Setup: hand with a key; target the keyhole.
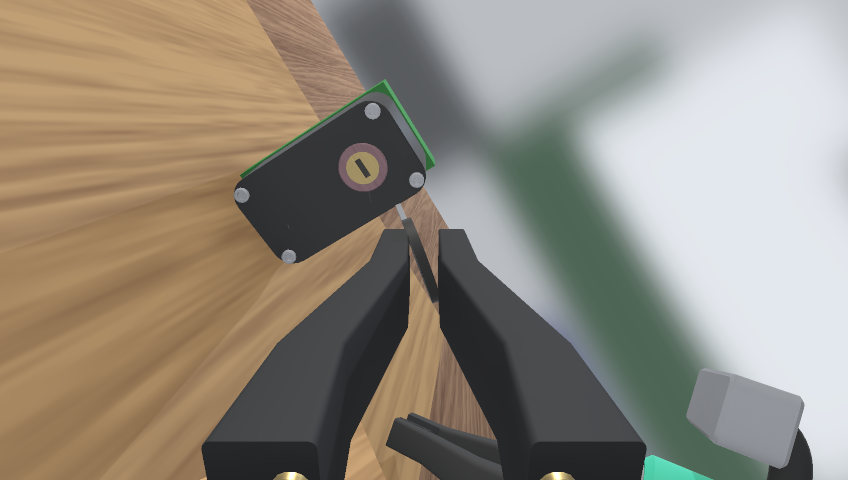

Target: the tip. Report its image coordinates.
[400, 210]
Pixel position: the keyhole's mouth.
[362, 168]
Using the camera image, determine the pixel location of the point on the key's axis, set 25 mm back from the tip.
[411, 237]
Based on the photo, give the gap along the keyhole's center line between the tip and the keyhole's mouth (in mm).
29.7
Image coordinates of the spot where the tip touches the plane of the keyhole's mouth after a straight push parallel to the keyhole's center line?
[402, 188]
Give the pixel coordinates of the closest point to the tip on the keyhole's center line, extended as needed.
[354, 187]
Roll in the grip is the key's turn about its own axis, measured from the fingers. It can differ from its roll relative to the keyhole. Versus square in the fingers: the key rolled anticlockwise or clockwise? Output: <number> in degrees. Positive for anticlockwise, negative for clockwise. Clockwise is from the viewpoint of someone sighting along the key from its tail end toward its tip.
17
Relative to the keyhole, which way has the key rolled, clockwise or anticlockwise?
clockwise
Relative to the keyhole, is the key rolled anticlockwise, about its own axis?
no
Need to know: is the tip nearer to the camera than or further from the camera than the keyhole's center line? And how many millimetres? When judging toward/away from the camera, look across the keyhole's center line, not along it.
3.9 mm further
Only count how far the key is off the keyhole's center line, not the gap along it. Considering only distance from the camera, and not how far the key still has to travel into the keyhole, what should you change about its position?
Move it closer to the camera
